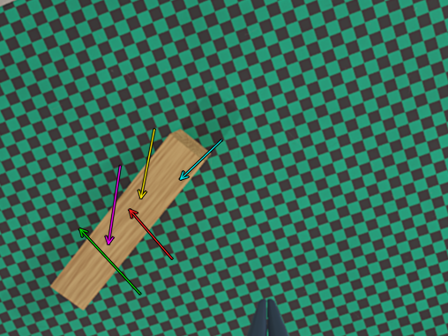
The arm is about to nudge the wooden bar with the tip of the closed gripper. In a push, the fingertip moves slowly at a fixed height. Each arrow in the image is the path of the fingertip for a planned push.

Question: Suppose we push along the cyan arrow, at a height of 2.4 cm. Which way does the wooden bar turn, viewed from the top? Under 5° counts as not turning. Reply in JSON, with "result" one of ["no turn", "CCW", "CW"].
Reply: {"result": "no turn"}
